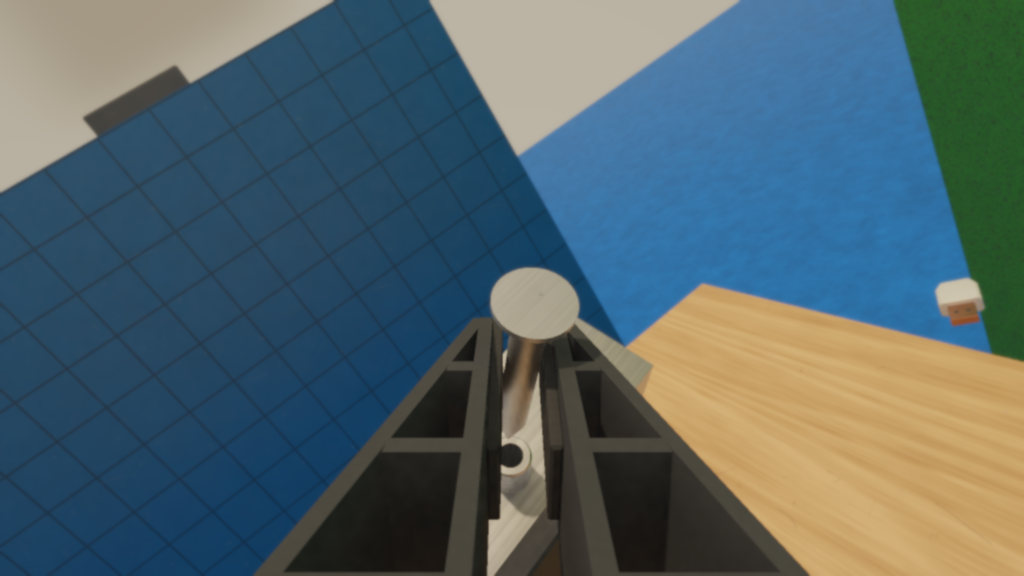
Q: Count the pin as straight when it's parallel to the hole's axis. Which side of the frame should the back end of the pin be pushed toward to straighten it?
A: Left
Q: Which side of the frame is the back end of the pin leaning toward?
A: Right
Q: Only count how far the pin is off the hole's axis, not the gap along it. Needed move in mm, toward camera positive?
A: -5 mm
